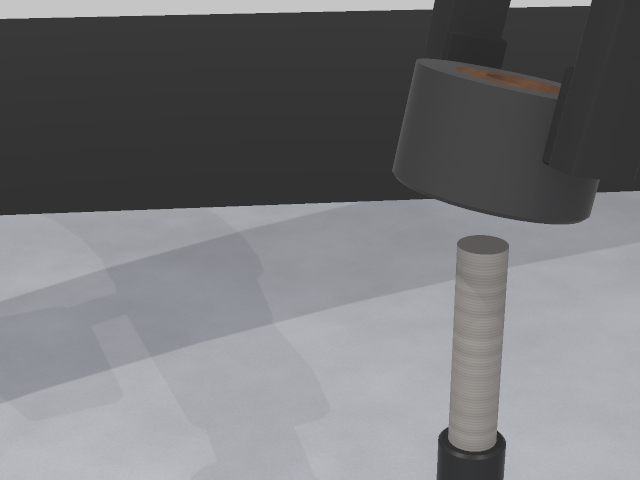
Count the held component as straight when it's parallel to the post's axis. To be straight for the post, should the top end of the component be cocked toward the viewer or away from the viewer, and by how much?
Toward the viewer, 8°
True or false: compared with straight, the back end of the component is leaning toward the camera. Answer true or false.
false
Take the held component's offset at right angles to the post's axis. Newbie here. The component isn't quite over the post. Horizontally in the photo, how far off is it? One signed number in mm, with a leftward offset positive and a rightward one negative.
-1 mm
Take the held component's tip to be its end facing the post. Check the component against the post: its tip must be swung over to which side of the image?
Right
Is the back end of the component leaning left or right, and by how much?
Right, 10°
